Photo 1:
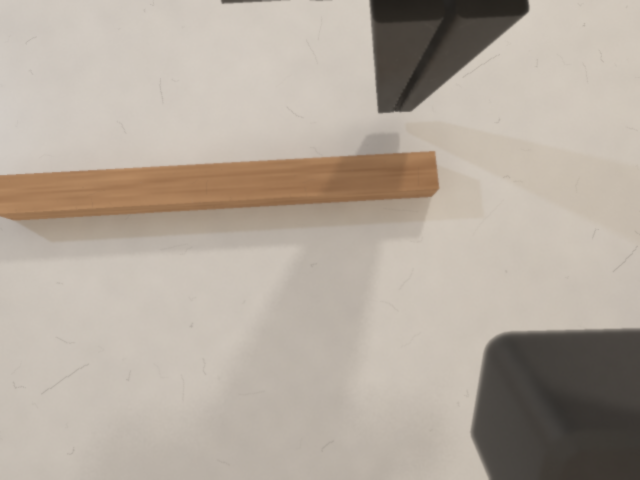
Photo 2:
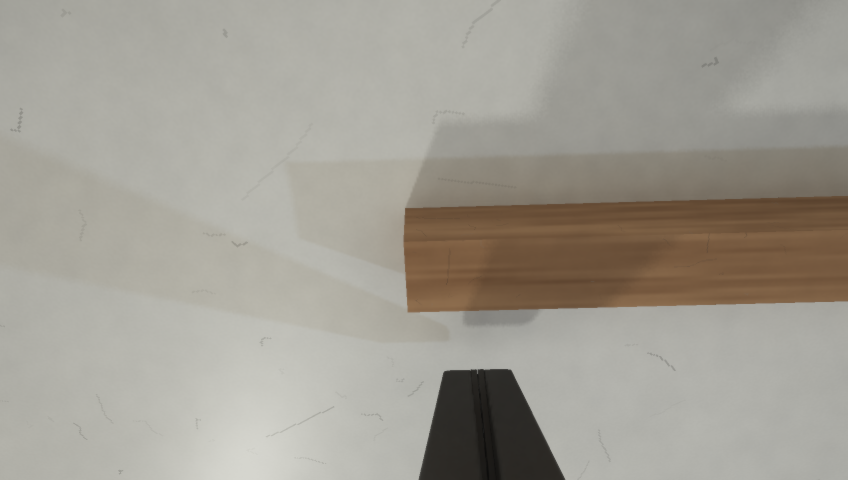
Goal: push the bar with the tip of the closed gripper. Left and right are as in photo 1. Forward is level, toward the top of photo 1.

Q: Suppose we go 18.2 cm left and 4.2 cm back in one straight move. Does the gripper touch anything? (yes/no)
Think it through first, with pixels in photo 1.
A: Path of the gripper's tip: (394, 108) to (20, 190)
Height above the table: 0.8 cm to 0.8 cm
After 13.2 cm, a finger hits the bar at (133, 167).
Answer: yes
